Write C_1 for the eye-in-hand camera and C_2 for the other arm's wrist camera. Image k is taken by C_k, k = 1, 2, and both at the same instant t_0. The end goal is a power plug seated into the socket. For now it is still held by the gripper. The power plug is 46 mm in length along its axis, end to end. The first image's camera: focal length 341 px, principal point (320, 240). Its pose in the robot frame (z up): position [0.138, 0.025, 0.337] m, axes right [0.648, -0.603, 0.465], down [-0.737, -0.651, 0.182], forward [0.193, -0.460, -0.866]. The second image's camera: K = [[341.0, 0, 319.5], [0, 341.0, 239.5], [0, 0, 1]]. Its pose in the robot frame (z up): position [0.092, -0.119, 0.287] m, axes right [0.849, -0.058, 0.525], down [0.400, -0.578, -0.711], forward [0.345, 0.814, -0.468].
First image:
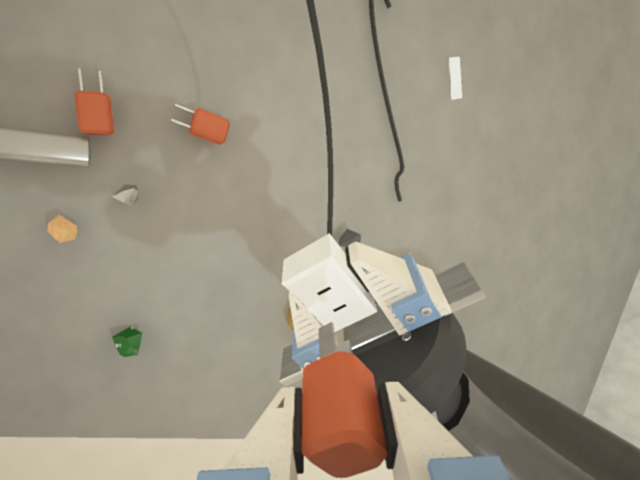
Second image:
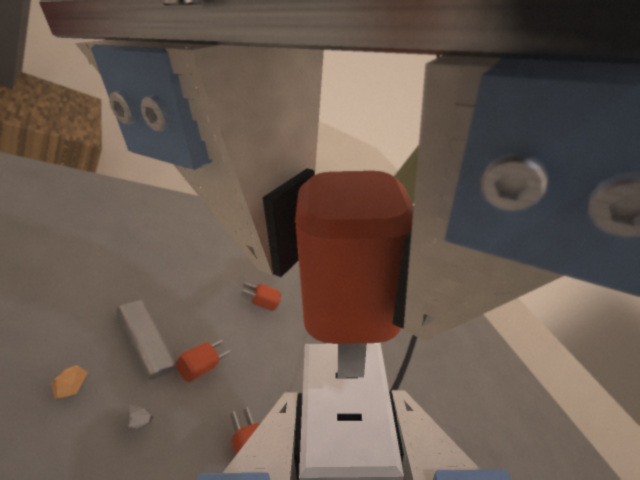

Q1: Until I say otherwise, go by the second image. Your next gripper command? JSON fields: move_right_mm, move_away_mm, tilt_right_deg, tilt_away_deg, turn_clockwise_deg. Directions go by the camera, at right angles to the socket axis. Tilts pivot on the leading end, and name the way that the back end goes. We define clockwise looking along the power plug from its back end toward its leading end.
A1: {"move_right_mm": 0.2, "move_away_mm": 0.0, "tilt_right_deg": 0, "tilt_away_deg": 0, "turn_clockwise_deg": 0}

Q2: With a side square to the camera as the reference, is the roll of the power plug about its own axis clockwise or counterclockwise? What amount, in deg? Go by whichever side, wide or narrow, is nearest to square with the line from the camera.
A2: 6° counterclockwise

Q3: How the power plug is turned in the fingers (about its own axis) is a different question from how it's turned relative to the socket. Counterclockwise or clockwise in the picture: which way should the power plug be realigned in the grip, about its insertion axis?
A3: clockwise

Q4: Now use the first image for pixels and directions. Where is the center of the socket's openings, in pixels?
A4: (332, 299)

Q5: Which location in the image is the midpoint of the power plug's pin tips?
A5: (334, 334)

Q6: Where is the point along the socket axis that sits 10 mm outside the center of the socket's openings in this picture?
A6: (333, 316)

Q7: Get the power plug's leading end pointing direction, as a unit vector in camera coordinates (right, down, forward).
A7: [-0.03, -0.55, 0.83]

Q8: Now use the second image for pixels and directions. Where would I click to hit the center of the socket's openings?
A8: (347, 395)

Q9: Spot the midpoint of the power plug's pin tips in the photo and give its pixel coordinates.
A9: (348, 353)

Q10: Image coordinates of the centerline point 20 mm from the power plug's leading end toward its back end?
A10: (350, 297)

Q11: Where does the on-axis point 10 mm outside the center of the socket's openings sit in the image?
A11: (348, 375)

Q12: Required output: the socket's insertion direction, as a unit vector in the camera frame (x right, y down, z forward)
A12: [0.03, 0.81, 0.58]

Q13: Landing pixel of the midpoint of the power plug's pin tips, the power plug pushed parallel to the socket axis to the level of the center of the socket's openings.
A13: (347, 395)

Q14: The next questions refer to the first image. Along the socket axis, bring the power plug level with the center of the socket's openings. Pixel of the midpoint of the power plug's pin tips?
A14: (331, 299)

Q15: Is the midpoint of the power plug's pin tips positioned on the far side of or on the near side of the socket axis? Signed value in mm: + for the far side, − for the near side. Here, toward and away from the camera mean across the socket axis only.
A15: 0.1

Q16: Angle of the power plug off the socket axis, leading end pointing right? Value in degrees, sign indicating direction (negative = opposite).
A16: 0
